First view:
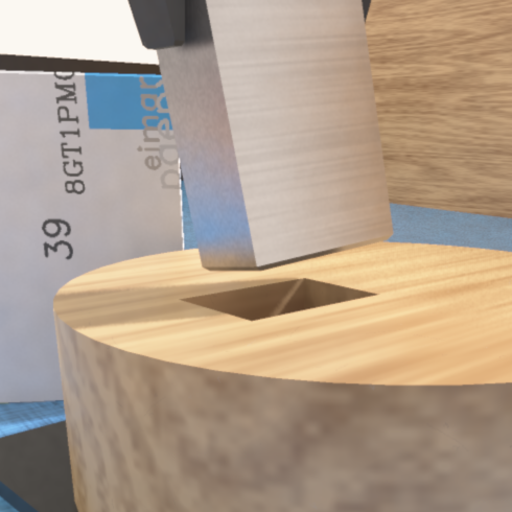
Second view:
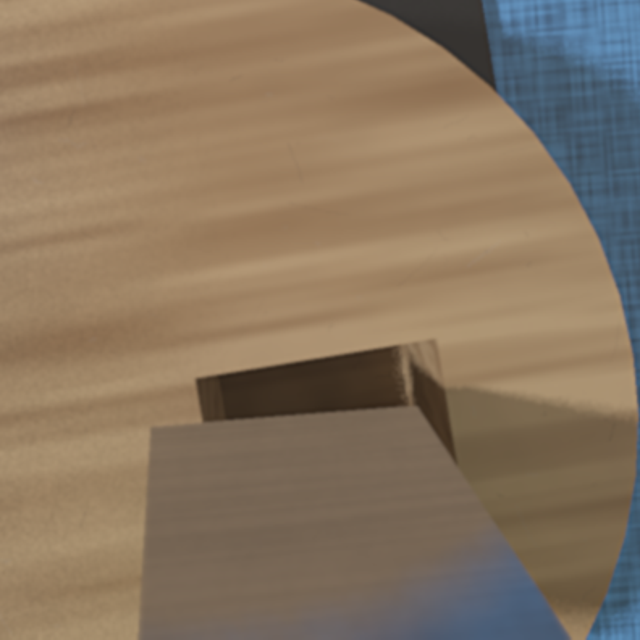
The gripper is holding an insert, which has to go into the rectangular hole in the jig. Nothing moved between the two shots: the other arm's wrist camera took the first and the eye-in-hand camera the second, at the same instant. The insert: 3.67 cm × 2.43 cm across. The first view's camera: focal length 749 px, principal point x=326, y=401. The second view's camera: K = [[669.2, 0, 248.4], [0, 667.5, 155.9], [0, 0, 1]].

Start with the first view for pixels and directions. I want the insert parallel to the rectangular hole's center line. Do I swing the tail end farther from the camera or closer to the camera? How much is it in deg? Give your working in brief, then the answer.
If it were straight, the insert would be seen about 81° from end-on
It's seen about 85° from end-on
Its tail end leans 85 - 81 = 4° farther from the camera, so its leading end points closer to the camera
So: Closer, 4°
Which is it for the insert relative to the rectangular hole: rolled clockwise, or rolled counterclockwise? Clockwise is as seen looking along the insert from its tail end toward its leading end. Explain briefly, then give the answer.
Across its leading end, its midline runs from x=233, y=271 to x=357, y=241
Matched to the rectangular hole, that would run from x=239, y=271 to x=350, y=242
So it's rolled about 8° clockwise
So: Clockwise
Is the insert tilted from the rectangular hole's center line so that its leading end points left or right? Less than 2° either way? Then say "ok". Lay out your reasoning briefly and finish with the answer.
Leading end at x=298, y=255
50 mm back along its center line: x=256, y=15
If it were straight, that would be at x=299, y=9
The difference has a component of 43.1 px left
At about 4.86 px/mm, that's 43.1 / 4.86 = 8.9 mm
Its tail end leans asin(8.9 / 50) = 10° that way, so its leading end points right
So: Right
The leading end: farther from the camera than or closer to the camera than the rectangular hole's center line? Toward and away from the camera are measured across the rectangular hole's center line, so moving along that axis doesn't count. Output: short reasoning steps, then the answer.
The first view: leading end at x=298, y=255, rectangular hole at x=281, y=296
The second view: leading end at x=285, y=490, rectangular hole at x=328, y=438
Let g be the gap along the axis, d the offset away from the first view's camera, and s the offset to the right in the first view
s ≈ 3.8 mm
In the first view it looks 9.3 mm out along the axis: 0.98 g + 0.22 d = 9.3
In the second view it looks -7.8 mm across the axis (right is positive): -0.74 d - 0.67 s = -7.8
Solving: g = 7.9 mm, d = 7.1 mm
So: Farther
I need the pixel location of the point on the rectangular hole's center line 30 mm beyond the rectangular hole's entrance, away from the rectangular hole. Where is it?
x=281, y=154
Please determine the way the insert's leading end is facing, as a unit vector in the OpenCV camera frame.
[0.16, 0.94, 0.28]
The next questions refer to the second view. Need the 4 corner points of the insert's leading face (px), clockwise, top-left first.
x=160, y=429, x=405, y=409, x=401, y=546, x=166, y=570
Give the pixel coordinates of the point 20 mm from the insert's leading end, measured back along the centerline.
x=315, y=608
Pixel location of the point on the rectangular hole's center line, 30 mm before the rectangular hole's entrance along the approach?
x=361, y=560
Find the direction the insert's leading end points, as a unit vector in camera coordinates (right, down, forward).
[-0.11, -0.17, 0.98]
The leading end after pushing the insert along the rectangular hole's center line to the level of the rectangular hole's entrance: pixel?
x=283, y=463
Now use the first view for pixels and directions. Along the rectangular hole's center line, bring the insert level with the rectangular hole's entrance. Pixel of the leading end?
x=298, y=290
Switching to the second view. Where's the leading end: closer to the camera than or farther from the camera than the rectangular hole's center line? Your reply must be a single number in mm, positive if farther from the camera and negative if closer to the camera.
2.6
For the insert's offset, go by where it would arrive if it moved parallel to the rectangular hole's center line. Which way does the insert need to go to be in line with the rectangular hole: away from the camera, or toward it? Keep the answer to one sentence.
It needs to go toward the camera.
